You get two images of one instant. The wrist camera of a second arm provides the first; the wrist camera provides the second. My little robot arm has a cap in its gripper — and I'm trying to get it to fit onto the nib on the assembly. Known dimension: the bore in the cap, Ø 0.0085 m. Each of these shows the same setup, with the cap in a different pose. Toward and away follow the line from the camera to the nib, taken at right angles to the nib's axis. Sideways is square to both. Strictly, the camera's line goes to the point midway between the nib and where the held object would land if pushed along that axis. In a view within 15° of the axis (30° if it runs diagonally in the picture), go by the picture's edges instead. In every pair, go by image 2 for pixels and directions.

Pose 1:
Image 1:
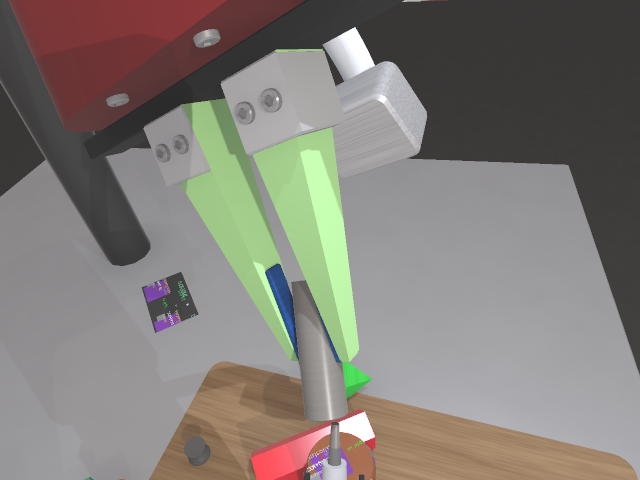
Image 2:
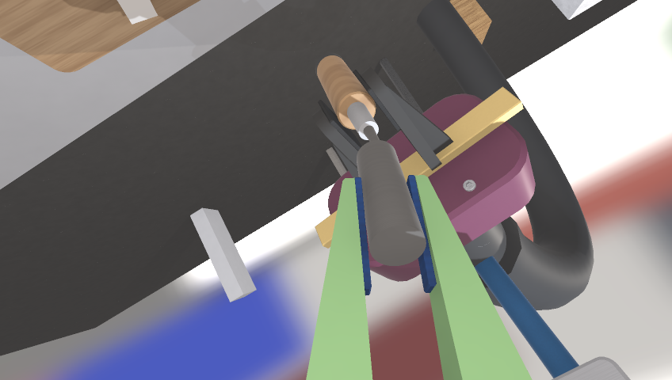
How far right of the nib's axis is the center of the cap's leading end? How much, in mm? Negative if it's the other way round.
-2
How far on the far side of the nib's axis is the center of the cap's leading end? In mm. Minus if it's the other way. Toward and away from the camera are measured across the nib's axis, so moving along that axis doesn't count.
1
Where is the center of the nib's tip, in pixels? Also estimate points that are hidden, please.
(378, 146)
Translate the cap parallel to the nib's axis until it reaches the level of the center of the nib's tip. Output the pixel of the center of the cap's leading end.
(373, 153)
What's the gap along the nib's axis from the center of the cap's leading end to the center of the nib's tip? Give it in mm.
3 mm

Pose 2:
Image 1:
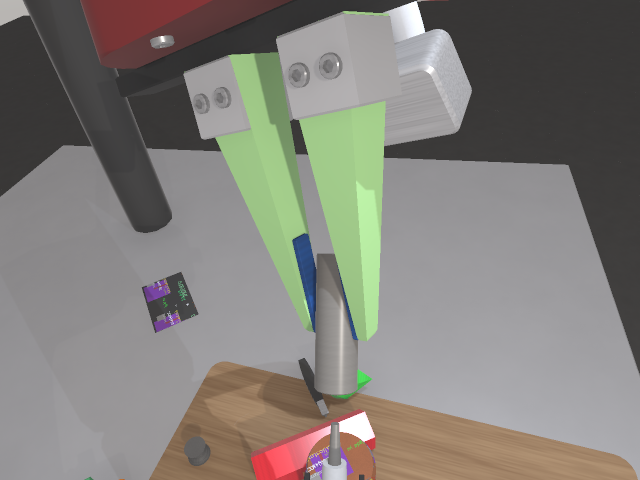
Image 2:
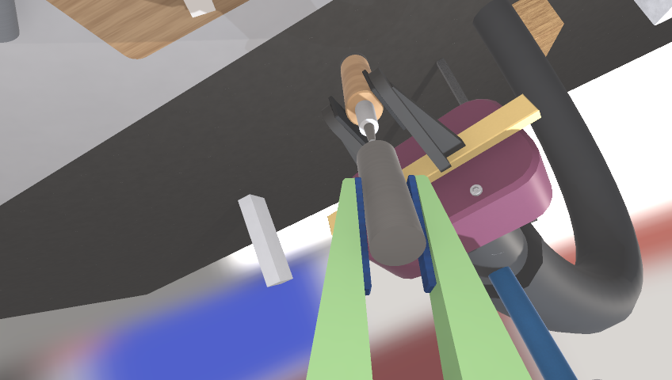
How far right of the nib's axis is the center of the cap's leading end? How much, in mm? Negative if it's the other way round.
0
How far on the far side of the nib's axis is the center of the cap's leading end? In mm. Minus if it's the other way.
0
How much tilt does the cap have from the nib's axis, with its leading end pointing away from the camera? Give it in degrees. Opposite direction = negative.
0
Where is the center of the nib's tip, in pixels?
(372, 142)
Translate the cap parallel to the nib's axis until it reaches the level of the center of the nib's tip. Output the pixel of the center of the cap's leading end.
(372, 142)
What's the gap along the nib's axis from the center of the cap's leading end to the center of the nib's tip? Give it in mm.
9 mm
